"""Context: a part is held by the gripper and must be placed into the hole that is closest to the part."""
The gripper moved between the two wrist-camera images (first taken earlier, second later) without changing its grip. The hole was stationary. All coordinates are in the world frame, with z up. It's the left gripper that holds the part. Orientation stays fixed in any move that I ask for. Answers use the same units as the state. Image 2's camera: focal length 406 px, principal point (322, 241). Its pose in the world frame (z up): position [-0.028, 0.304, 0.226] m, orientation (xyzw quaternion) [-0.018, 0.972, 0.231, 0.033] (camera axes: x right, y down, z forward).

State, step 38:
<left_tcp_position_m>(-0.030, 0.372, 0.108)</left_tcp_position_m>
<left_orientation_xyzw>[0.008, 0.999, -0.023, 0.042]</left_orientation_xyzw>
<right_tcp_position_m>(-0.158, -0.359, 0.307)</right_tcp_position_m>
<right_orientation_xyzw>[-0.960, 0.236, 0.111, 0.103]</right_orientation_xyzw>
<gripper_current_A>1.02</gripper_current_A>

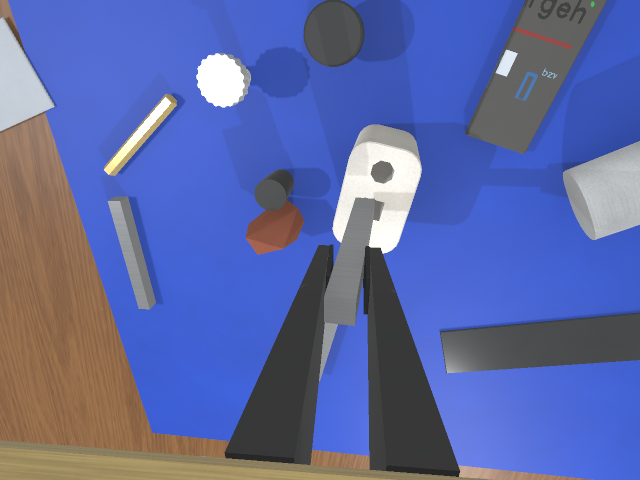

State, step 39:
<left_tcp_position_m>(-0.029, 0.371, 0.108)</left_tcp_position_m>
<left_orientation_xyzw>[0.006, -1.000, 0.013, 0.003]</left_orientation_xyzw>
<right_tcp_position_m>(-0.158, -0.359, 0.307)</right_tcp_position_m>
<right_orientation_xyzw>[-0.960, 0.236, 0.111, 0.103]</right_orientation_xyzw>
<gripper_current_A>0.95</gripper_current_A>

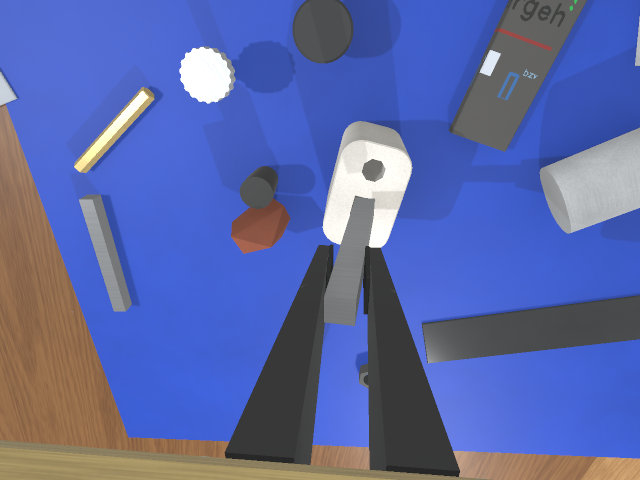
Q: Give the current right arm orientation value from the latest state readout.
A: [-0.960, 0.236, 0.111, 0.103]
